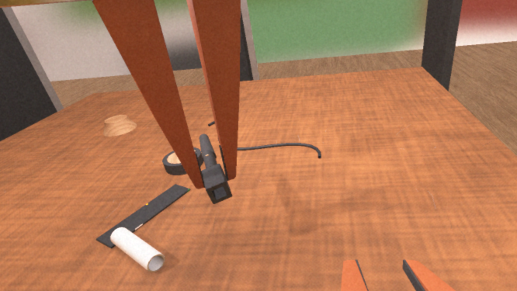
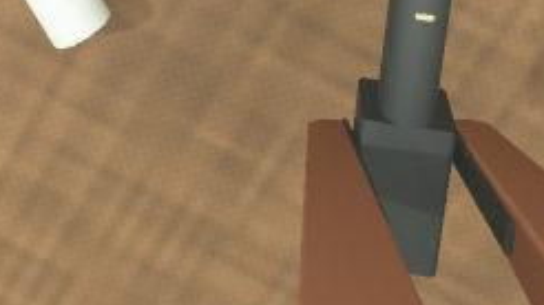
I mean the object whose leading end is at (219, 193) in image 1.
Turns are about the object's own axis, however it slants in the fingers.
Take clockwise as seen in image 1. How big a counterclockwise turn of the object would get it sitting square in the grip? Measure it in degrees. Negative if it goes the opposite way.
-10.2

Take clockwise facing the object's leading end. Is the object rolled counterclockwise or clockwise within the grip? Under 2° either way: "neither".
Counterclockwise

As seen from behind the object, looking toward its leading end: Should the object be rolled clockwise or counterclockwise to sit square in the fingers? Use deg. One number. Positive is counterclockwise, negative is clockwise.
+10.2
